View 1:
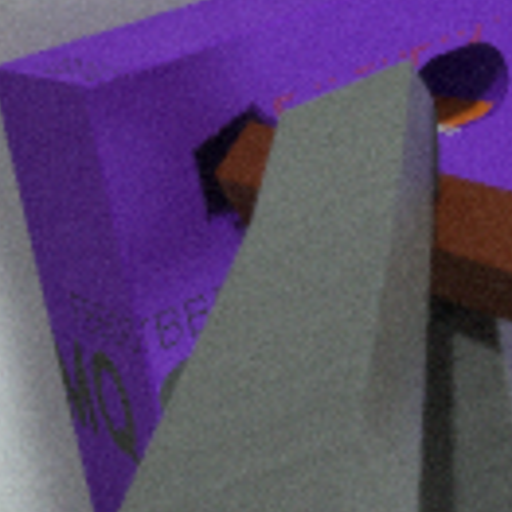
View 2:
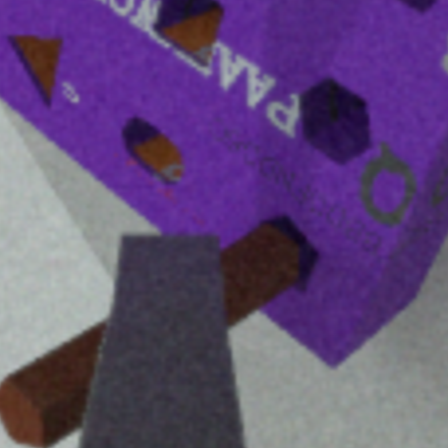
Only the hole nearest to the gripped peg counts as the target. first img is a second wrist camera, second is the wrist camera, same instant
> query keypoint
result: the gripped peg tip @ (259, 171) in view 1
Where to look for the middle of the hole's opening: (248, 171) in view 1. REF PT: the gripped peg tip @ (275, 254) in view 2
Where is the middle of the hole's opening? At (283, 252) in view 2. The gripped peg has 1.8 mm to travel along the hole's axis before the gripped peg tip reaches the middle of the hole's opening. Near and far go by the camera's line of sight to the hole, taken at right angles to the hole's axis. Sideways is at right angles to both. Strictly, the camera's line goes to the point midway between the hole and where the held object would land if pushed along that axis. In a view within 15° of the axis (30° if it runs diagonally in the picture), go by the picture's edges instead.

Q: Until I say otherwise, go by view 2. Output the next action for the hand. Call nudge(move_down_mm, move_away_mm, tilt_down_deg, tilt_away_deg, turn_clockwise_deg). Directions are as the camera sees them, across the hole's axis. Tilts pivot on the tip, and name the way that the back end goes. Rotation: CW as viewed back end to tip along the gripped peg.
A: nudge(0.6, -0.3, 1, 2, 19)
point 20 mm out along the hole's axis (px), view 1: (333, 192)
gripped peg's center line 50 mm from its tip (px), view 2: (82, 377)
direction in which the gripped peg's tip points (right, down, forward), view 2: [0.65, -0.26, 0.71]
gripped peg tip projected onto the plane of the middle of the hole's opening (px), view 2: (281, 250)
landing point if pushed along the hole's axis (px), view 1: (252, 169)
